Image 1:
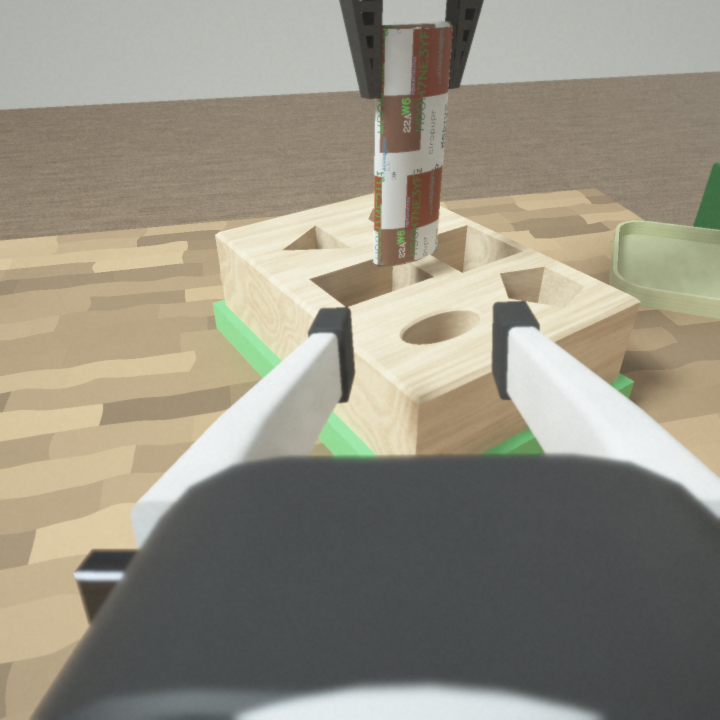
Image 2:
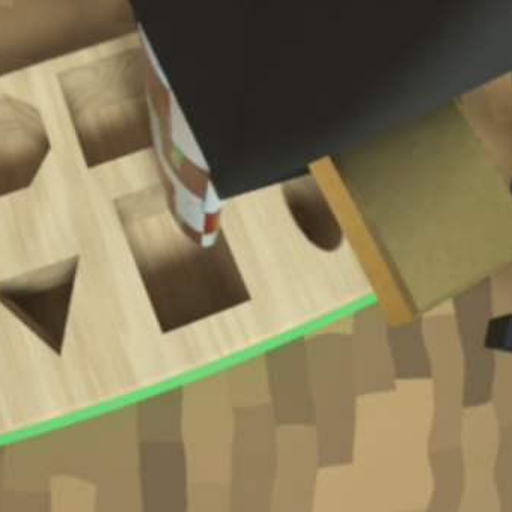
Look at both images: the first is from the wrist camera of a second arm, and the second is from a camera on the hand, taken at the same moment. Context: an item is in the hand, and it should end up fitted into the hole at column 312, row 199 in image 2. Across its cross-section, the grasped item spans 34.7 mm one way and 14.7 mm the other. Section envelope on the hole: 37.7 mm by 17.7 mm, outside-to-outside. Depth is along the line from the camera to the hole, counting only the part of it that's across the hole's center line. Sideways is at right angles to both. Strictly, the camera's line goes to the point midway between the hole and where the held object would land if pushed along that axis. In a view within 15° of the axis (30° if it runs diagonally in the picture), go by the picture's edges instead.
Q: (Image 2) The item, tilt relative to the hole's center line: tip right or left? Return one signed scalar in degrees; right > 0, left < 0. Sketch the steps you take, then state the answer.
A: Tip at (187, 197)
50 mm back along its center line: (188, 134)
If it were straight, that would be at (199, 138)
The difference has a component of 11.8 px left
At about 4.15 px/mm, that's 11.8 / 4.15 = 2.8 mm
Its upper end leans asin(2.8 / 50) = 3° that way, so its tip points right
So: 3

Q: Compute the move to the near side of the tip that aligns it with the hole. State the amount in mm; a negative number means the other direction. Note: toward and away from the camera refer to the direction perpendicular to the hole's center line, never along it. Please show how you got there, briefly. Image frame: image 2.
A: Image 2: tip at (187, 197), hole at (312, 199)
Image 1: tip at (405, 256), hole at (442, 325)
Let g be the gap along the axis, d the offset away from image 2's camera, and s the offset to the right in image 2
s ≈ -36.1 mm
In image 2 it looks -25.9 mm out along the axis: 0.38 g + 0.9 d + 0.22 s = -25.9
In image 1 it looks 28.8 mm out along the axis: 0.85 g - 0.08 d - 0.52 s = 28.8
Solving: g = 9.5 mm, d = -24.0 mm
So: -24.0

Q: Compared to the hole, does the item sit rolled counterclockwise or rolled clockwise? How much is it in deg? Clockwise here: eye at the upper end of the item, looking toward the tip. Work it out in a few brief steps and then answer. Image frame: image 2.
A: Across its tip, its midline runs from (170, 204) to (205, 190)
Matched to the hole, that would run from (169, 204) to (205, 190)
So it's rolled about 2° counterclockwise
So: Counterclockwise, 2°

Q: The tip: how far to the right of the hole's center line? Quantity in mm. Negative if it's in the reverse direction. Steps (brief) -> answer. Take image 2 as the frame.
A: Tip at (187, 197), hole at (312, 199)
Gap along the axis ≈ 9.5 mm
Pushed straight in, it lands at (186, 205)
Its miss has a component of 106.6 px left
Scale that way ≈ 2.96 px/mm
Offset = 106.6 / 2.96 = 36.0 mm
So: -36.0
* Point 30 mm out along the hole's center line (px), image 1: (448, 255)
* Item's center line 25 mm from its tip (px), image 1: (408, 201)
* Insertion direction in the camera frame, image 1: [0.00, 0.81, 0.58]
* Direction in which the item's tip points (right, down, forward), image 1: [0.00, 0.85, 0.53]
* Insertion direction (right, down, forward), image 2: [-0.07, 0.38, 0.92]
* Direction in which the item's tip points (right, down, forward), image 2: [-0.01, 0.40, 0.92]
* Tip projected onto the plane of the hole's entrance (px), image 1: (404, 276)

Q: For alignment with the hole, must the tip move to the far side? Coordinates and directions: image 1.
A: No
